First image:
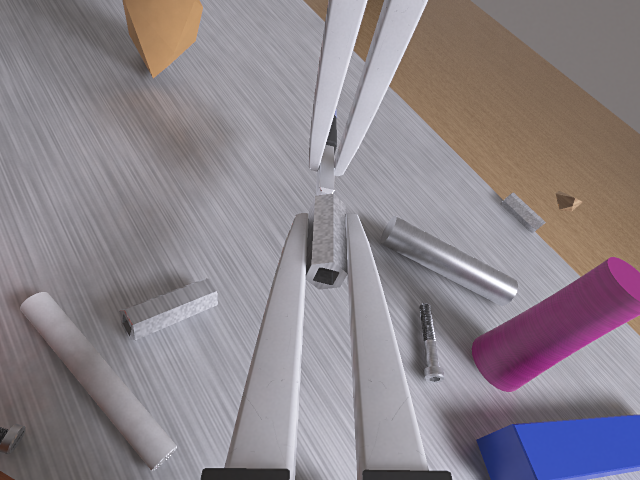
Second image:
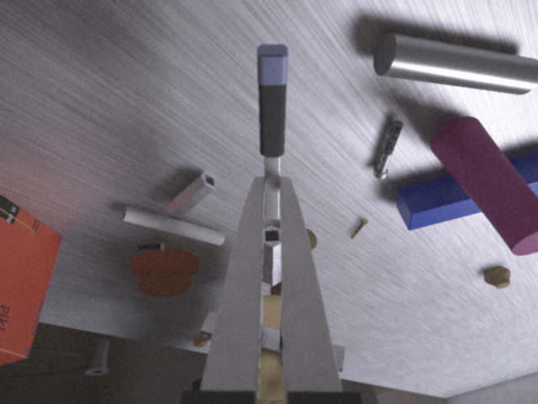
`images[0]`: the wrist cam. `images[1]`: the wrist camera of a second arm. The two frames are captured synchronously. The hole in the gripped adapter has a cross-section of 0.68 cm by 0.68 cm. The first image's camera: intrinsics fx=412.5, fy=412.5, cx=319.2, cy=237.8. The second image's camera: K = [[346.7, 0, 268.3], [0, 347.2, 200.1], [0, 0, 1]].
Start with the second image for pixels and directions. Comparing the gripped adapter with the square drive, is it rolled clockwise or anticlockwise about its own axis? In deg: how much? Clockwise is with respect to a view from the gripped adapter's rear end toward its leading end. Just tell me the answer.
clockwise, 5°
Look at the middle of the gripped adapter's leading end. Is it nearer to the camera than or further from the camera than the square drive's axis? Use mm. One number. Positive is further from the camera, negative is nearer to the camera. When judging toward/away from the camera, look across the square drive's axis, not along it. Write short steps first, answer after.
The second image: leading end at [272, 235], square drive at [271, 216]
The first image: leading end at [327, 206], square drive at [325, 196]
Let g be the gap along the axis, d the offset away from the second image's camera, and s the offset to the right in the second image
s ≈ 0.1 mm
In the second image it looks 9.5 mm out along the axis: 0.69 g - 0.72 d = 9.5
In the first image it looks 3.6 mm out along the axis: 0.58 g + 0.79 d + 0.2 s = 3.6
Solving: g = 10.5 mm, d = -3.2 mm
Answer: -3.2
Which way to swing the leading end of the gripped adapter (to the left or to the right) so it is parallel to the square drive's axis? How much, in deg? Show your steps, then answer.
Leading end at [272, 235]
30 mm back along its center line: [271, 270]
If it were straight, that would be at [271, 272]
The difference has a component of 0.0 px to the left
At about 1.84 px/mm, that's 0.0 / 1.84 = 0.0 mm
Its rear end leans asin(0.0 / 30) = 0° that way
Answer: 0°
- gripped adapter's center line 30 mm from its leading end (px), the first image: [326, 265]
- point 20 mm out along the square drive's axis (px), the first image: [324, 229]
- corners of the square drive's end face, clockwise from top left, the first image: [320, 190], [333, 192], [329, 203], [317, 200]
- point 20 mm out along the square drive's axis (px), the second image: [271, 243]
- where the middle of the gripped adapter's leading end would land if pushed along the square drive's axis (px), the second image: [272, 220]
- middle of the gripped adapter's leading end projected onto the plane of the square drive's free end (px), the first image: [327, 190]
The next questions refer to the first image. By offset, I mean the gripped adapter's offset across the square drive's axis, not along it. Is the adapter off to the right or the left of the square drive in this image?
The right
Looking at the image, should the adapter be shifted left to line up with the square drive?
Yes
